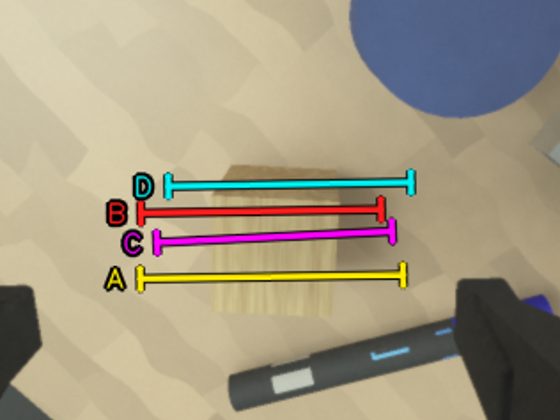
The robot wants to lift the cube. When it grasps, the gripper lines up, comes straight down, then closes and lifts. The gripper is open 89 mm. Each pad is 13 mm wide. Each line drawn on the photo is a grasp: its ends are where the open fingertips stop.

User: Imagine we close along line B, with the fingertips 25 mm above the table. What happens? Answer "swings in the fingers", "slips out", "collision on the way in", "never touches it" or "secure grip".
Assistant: secure grip
